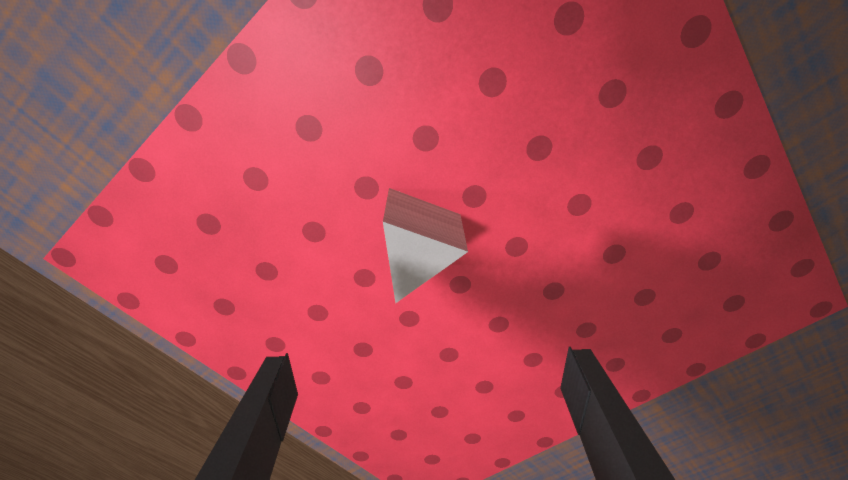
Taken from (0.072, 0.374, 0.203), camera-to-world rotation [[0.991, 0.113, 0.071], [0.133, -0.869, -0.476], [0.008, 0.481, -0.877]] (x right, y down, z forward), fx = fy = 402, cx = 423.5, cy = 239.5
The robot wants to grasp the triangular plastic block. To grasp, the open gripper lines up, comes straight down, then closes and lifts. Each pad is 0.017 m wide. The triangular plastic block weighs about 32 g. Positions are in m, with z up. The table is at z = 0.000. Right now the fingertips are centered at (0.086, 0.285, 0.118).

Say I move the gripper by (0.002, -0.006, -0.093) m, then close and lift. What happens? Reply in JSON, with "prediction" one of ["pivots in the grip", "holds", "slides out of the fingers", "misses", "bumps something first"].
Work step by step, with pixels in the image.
Open fingertips: (348, 239) and (506, 235)
Their height above the table: 0.025 m
Way in: clear.
The fingers overlap it by 0.016 m from their tips.
Width at the pads: 0.037 m
Once gripped, the pads press on it head-on.
Weight: about 32 g
Center of mass: (415, 239), 0.007 m horizontally from the middle of where it's gripped
The pads can hold that.
Answer: {"prediction": "holds"}

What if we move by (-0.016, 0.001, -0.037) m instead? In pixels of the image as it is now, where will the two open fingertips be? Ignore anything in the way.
(278, 291) and (492, 286)

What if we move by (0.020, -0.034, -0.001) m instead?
(355, 450) and (589, 445)

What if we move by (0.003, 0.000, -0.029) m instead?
(324, 311) and (546, 306)

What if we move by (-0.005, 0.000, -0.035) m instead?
(304, 299) and (520, 294)

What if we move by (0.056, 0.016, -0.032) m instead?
(478, 285) and (703, 280)

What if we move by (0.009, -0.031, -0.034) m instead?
(342, 364) and (537, 359)

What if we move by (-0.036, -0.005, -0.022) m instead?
(204, 323) and (436, 318)

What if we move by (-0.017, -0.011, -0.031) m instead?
(272, 325) and (485, 320)
